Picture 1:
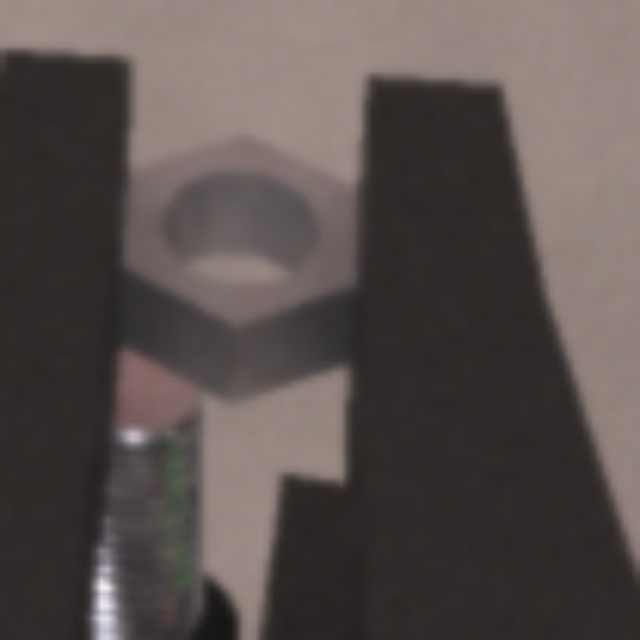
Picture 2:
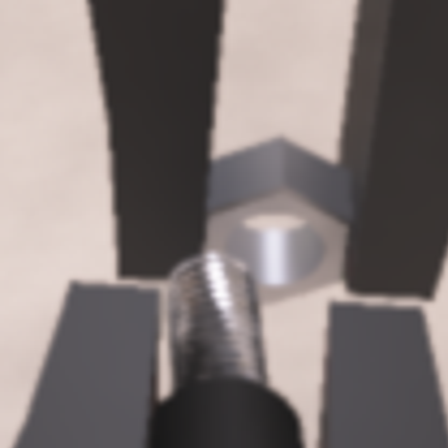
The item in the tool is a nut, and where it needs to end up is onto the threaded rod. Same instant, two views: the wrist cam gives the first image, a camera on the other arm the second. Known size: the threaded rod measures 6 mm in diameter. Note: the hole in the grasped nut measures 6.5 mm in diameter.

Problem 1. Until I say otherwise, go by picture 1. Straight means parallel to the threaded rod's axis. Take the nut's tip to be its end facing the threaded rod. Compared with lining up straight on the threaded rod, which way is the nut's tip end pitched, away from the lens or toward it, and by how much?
Away from the lens, 8°

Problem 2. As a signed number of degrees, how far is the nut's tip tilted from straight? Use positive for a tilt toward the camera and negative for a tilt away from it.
-8°

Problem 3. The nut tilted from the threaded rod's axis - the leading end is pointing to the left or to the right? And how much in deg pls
2° left

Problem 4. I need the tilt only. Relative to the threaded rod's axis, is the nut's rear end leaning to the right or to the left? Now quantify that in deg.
2° right

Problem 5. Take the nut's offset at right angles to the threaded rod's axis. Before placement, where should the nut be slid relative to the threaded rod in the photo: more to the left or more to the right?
It should be slid more to the left.

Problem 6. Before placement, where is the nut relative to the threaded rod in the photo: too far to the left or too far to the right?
It's too far to the right.

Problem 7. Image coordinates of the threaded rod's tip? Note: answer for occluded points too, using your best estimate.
[134, 391]

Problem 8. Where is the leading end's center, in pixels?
[235, 310]

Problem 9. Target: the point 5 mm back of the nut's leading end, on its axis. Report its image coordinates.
[240, 227]

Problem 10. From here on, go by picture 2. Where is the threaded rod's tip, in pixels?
[211, 289]

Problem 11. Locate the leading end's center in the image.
[274, 250]

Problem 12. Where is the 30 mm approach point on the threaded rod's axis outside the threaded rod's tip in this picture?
[190, 39]

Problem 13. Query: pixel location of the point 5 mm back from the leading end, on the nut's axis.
[273, 197]

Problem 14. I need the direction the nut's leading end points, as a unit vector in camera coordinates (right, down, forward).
[-0.12, 0.62, -0.78]

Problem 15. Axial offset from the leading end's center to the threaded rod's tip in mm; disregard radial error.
5 mm

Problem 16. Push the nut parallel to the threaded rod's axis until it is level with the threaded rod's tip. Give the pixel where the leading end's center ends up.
[280, 294]

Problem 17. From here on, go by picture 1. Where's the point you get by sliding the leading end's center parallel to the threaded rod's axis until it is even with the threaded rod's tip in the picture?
[235, 393]
